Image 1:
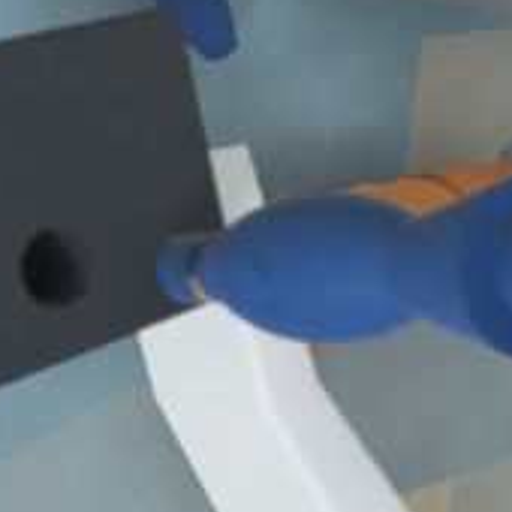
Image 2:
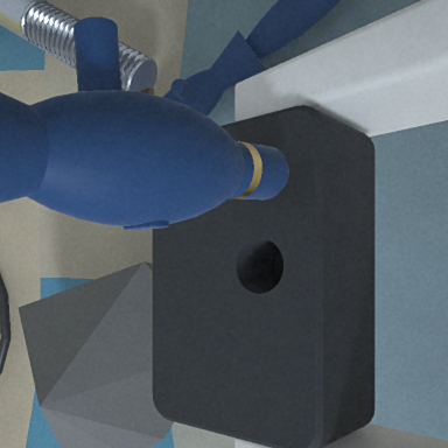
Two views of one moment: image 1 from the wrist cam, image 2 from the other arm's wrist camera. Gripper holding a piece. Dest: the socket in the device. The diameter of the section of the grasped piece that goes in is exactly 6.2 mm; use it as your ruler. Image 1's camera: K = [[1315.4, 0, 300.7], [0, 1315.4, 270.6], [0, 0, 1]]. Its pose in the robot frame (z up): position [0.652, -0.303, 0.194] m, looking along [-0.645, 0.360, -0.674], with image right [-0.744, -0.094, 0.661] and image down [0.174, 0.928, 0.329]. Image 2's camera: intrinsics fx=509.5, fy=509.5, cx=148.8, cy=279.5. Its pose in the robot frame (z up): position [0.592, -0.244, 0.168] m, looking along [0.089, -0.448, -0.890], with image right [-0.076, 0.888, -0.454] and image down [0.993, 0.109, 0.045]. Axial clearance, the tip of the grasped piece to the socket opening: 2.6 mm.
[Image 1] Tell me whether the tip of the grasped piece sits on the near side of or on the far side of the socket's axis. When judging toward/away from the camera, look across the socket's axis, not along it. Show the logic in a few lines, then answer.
Image 1: tip at (181, 268), socket at (56, 267)
Image 2: tip at (270, 173), socket at (259, 266)
Let g be the gap along the axis, d the offset away from image 1's camera, and s the offset downward in image 1
s ≈ -0.3 mm
In image 1 it looks 11.0 mm out along the axis: 0.52 g + 0.86 d = 11.0
In image 2 it looks -0.9 mm out along the axis: 0.54 g - 0.23 d - 0.81 s = -0.9
Solving: g = 2.6 mm, d = 11.2 mm
Final answer: far side
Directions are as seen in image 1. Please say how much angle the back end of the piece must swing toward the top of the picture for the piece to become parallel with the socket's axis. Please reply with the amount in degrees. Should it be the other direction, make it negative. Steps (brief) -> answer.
Tip at (181, 268)
30 mm back along its center line: (398, 267)
If it were straight, that would be at (427, 277)
The difference has a component of 8.5 px toward the top of the picture
At about 13.89 px/mm, that's 8.5 / 13.89 = 0.6 mm
Its back end leans asin(0.6 / 30) = 1° that way, so its tip points toward the bottom of the picture
Final answer: -1
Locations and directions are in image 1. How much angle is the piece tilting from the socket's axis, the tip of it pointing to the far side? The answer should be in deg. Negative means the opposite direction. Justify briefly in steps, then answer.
Tip at (181, 268)
30 mm back along its center line: (398, 267)
If it were straight, that would be at (427, 277)
The difference has a component of 28.3 px to the near side
At about 9.58 px/mm, that's 28.3 / 9.58 = 3.0 mm
Its back end leans asin(3.0 / 30) = 6° that way, so its tip points to the far side
Final answer: +6
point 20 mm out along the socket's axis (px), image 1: (198, 273)
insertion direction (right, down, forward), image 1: [-0.66, -0.02, 0.75]
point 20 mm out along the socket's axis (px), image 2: (146, 262)
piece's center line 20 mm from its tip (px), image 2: (144, 162)
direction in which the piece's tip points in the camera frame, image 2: [0.74, -0.09, 0.67]
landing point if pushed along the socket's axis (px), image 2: (282, 176)
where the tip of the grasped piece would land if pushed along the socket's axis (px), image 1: (164, 268)
